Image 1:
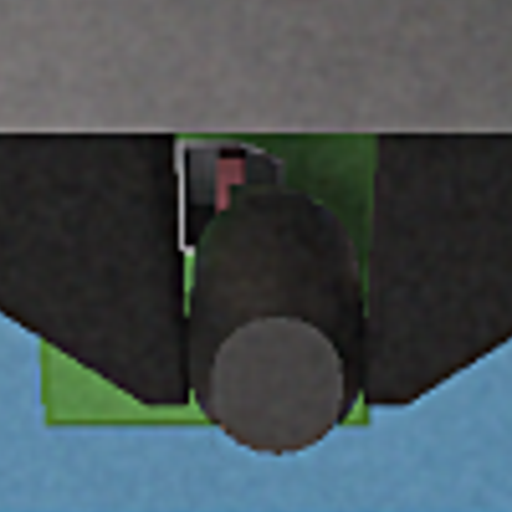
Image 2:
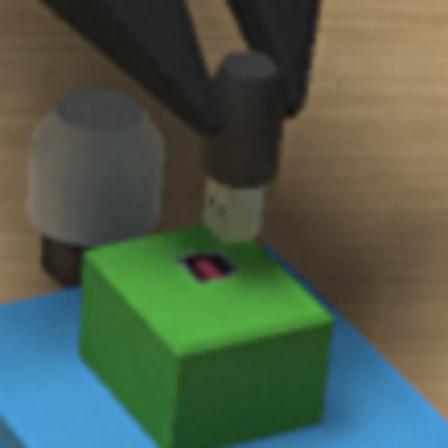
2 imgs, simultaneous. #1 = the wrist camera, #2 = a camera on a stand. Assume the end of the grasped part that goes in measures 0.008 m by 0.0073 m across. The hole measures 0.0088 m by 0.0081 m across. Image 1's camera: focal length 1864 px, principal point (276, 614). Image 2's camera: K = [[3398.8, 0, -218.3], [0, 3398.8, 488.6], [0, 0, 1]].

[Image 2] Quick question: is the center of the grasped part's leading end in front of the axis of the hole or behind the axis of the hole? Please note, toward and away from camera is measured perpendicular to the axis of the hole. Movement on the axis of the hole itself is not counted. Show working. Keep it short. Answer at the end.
Image 2: tip at (232, 230), hole at (209, 266)
Image 1: tip at (274, 231), hole at (230, 198)
Let g be the gap along the axis, d the offset away from image 2's camera, and s the offset to the right in image 2
s ≈ 3.5 mm
In image 2 it looks 6.4 mm out along the axis: 0.85 g + 0.53 d = 6.4
In image 1 it looks 2.4 mm out along the axis: 0.3 g - 0.85 d + 0.43 s = 2.4
Solving: g = 6.7 mm, d = 1.3 mm
=> behind
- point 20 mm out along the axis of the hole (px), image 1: (225, 280)
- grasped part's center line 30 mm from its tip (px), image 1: (277, 374)
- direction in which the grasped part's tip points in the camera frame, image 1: [-0.01, -0.50, 0.87]
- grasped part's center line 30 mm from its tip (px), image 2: (247, 76)
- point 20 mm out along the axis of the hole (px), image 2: (218, 166)
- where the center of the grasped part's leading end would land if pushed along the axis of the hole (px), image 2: (229, 263)
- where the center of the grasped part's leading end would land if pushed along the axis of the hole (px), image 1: (274, 205)
